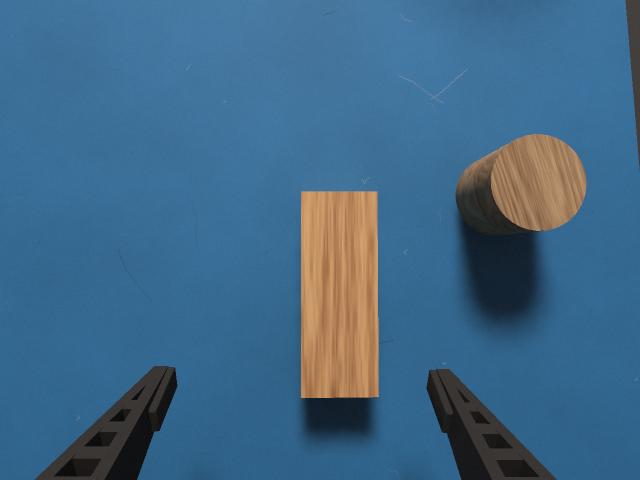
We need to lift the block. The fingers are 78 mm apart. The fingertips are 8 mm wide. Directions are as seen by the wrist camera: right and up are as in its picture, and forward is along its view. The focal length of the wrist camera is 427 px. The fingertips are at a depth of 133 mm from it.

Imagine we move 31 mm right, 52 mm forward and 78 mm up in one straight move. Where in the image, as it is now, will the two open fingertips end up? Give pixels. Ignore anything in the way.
(288, 156) and (467, 161)

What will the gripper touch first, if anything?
The cylinder
